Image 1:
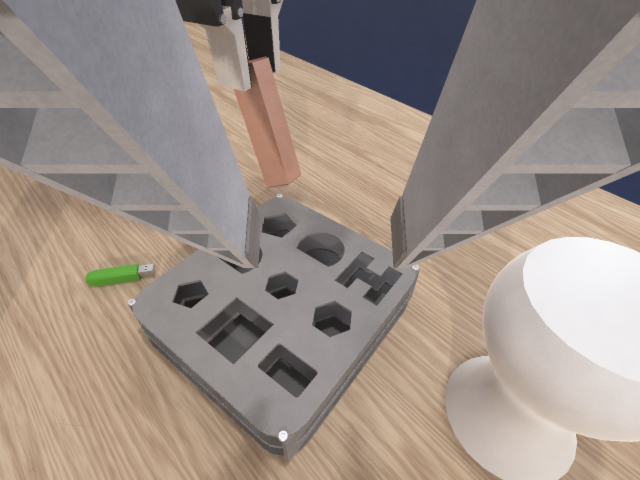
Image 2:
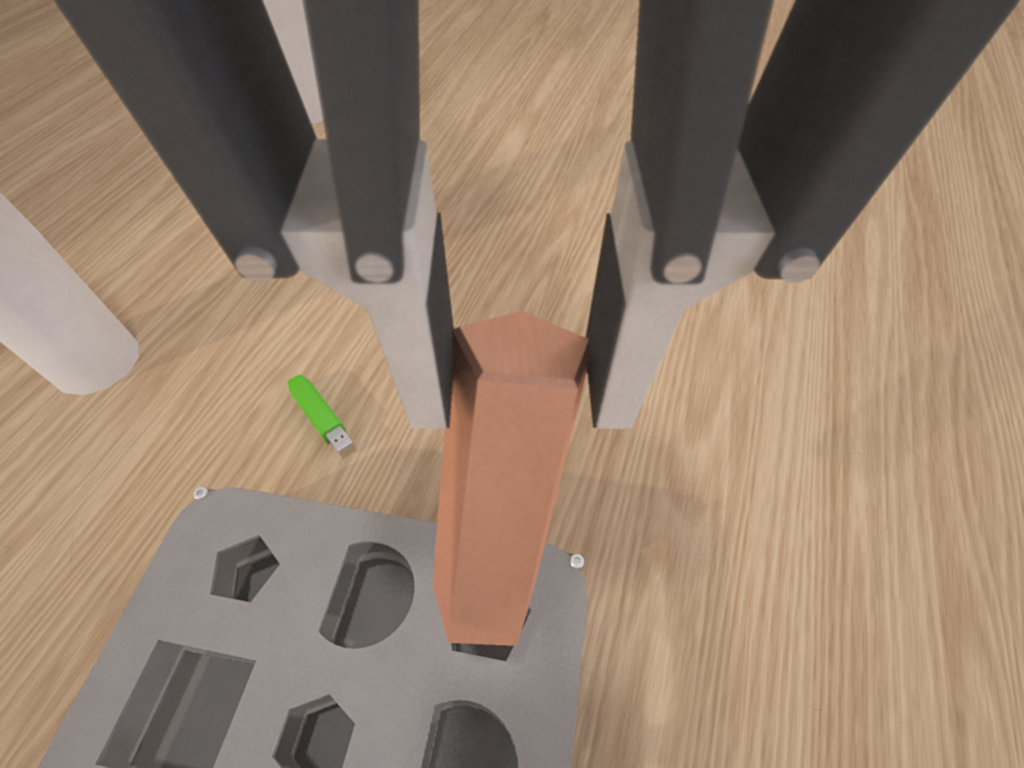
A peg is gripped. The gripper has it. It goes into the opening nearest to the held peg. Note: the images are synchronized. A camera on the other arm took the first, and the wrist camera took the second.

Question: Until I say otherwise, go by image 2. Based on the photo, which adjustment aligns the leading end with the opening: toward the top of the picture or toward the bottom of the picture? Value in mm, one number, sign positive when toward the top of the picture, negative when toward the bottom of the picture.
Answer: 7.8
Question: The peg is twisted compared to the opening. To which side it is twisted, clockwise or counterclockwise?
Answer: Counterclockwise
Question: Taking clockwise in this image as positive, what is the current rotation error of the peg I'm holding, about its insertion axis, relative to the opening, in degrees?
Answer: -11°
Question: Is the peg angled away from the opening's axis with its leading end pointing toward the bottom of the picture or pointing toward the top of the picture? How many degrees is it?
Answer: 20° down
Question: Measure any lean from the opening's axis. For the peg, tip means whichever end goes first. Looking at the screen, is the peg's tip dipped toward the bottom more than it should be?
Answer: Yes
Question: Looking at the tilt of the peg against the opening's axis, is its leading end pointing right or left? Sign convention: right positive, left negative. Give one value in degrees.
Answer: -7
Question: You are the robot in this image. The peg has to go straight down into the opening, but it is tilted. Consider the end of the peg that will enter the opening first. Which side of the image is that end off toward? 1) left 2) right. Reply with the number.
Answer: 1
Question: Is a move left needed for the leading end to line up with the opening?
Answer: yes
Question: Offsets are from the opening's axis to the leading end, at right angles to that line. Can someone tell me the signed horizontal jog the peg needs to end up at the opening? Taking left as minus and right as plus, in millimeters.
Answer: -0.9 mm
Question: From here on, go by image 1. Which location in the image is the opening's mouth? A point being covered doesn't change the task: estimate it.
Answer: [277, 224]
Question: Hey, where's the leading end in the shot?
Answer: [282, 180]
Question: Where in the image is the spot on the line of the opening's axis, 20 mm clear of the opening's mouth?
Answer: [276, 207]
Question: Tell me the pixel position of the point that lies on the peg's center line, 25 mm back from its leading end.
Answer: [272, 149]
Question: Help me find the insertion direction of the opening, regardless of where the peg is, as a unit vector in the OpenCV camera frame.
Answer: [-0.02, 0.71, 0.70]
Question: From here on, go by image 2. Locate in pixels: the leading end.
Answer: [482, 604]
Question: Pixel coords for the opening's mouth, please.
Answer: [486, 615]
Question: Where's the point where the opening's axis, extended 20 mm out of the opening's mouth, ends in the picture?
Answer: [484, 601]
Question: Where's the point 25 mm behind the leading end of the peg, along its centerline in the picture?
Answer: [492, 546]
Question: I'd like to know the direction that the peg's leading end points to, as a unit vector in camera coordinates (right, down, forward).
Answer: [-0.13, 0.82, 0.56]
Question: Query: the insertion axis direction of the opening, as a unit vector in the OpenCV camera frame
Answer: [0.00, 0.57, 0.82]
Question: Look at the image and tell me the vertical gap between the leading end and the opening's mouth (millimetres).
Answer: 49.2
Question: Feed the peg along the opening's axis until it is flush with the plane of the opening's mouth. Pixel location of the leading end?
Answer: [488, 639]
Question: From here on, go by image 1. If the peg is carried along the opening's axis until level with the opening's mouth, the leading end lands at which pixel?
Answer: [286, 227]
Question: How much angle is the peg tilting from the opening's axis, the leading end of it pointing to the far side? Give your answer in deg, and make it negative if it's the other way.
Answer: -18
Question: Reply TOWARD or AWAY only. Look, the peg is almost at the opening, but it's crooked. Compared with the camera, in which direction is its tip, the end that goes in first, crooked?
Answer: TOWARD
